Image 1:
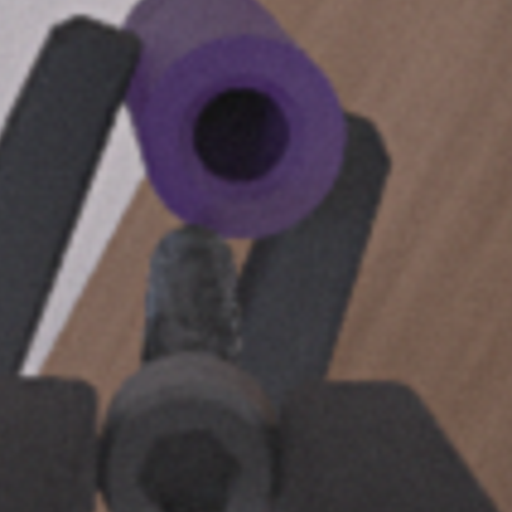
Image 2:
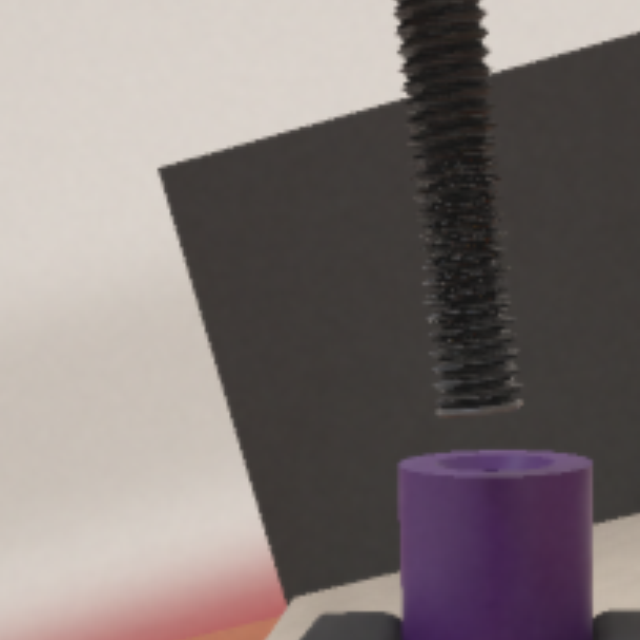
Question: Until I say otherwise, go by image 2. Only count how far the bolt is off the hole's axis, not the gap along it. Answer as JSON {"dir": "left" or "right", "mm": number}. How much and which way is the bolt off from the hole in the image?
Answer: {"dir": "left", "mm": 1.1}
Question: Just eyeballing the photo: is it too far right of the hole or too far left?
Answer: It's too far left.
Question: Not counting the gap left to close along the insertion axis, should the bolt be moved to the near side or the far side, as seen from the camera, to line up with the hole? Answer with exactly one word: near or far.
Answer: far
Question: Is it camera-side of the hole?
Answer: Yes.
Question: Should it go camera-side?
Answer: No.
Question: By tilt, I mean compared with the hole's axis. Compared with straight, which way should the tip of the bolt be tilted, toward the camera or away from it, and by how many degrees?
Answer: Toward the camera, 2°
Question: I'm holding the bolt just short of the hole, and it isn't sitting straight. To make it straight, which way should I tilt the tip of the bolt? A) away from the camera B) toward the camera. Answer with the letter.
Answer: B
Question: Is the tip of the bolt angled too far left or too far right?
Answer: Too far right
